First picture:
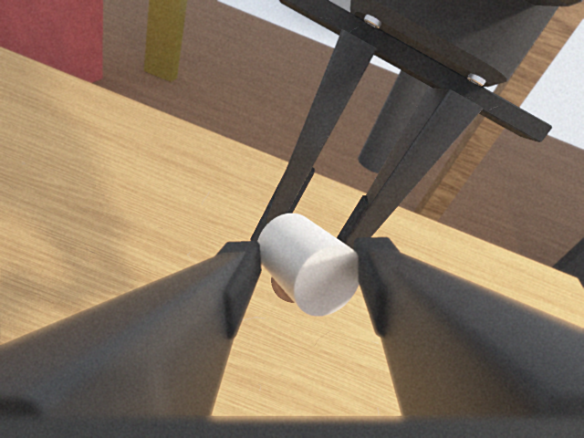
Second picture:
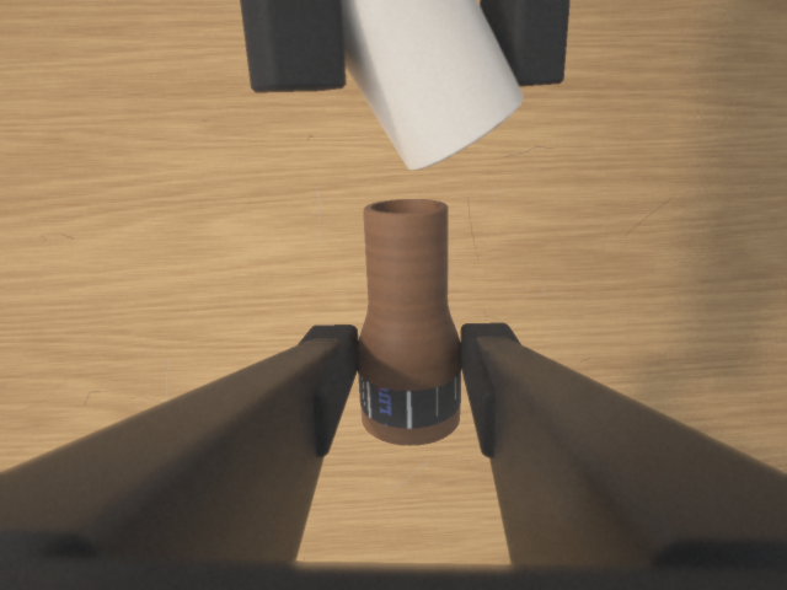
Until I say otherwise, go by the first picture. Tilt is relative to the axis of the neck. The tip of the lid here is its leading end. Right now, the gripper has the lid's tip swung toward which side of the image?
Left

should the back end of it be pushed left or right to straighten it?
left

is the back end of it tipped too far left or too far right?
right

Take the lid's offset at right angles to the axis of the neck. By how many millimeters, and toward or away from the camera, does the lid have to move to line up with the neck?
16.0 mm away from the camera.

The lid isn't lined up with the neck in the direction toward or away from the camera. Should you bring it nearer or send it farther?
Farther

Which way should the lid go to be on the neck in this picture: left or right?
right

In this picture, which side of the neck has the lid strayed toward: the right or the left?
It has strayed toward the left.

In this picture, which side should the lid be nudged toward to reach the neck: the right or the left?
It should be nudged toward the right.

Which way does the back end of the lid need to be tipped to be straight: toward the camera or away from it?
The back end needs to be tipped toward the camera.
